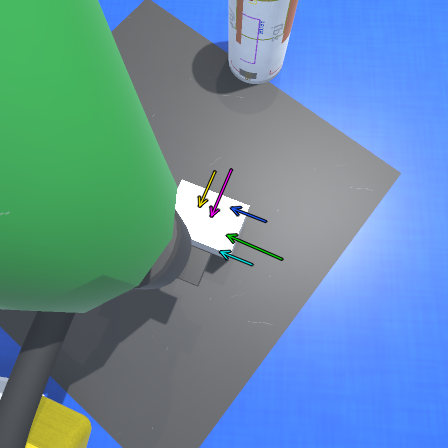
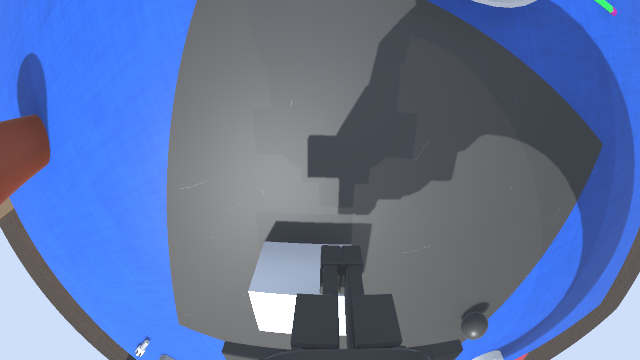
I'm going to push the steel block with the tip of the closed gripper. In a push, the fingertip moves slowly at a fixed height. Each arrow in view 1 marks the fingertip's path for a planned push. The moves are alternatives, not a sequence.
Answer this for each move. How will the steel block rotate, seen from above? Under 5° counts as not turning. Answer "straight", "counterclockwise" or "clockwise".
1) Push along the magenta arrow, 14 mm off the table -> straight
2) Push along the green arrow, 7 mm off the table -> straight
